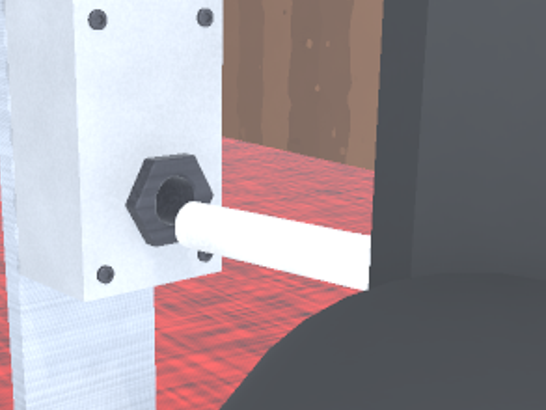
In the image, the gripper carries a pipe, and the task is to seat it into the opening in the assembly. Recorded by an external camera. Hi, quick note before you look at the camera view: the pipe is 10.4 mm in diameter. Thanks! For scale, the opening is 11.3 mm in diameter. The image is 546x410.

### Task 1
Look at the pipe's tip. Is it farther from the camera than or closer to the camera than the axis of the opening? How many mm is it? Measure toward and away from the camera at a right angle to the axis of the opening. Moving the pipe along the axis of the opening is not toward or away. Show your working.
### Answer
Tip at x=191, y=224, opening at x=176, y=201
Gap along the axis ≈ 7.5 mm
Pushed straight in, it lands at x=171, y=218
Its miss has a component of 0.9 px closer to the camera
Scale that way ≈ 3.41 px/mm
Offset = 0.9 / 3.41 = 0.3 mm
So: 0.3 mm closer

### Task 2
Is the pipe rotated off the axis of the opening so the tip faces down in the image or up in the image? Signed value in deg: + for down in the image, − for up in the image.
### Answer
2

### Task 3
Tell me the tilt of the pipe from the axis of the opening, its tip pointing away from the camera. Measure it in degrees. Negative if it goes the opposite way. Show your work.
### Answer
If it were straight, the pipe would be seen about 40° from end-on
It's seen about 46° from end-on
Its tail end leans 46 - 40 = 6° farther from the camera, so its tip points closer to the camera
So: -6

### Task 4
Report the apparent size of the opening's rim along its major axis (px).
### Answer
50

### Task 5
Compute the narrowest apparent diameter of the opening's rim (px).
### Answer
38

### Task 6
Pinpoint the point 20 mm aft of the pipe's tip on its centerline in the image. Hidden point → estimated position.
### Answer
x=259, y=239

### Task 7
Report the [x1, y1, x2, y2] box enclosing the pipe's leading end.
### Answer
[174, 201, 207, 247]

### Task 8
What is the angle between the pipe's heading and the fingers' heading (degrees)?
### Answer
65

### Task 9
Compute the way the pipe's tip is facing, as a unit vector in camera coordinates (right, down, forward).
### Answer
[-0.72, -0.20, 0.67]

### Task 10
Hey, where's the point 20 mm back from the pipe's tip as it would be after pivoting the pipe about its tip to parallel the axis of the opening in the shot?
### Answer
x=251, y=241
